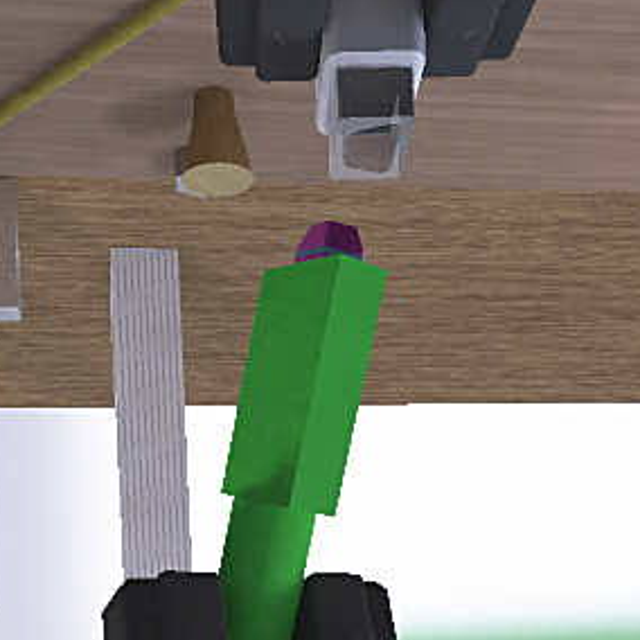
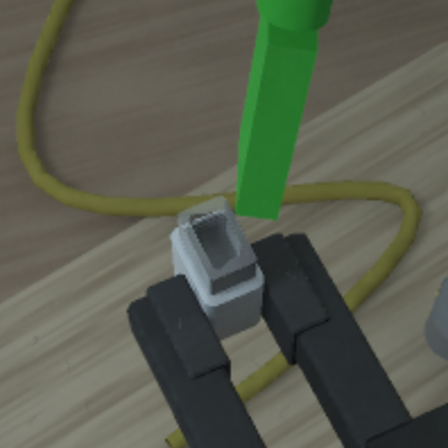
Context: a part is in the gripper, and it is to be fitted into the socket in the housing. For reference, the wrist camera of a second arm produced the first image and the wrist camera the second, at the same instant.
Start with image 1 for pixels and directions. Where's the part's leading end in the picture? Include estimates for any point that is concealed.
x=331, y=227

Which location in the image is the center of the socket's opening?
x=370, y=149

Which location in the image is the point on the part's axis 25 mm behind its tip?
x=291, y=425

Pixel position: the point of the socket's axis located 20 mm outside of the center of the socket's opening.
x=376, y=302

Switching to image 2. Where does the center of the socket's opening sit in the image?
x=217, y=237

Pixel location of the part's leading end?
x=252, y=201

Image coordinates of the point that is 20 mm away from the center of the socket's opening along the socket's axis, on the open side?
x=216, y=171

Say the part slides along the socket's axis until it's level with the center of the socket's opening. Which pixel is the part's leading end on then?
x=250, y=235

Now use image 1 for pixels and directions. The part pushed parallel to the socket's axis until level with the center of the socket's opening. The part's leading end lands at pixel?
x=328, y=141

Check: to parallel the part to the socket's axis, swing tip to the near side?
No

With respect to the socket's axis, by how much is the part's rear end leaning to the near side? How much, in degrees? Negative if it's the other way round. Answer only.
-9

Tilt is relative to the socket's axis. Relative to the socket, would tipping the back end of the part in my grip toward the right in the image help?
Yes

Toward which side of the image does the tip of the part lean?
Right

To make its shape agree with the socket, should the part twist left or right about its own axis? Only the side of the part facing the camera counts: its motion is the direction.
Left

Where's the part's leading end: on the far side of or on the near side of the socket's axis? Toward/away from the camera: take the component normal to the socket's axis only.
Near side

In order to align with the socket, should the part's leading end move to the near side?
No

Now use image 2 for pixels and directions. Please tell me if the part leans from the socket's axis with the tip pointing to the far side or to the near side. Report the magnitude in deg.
16° to the near side

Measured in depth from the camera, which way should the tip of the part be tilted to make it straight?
Away from the camera
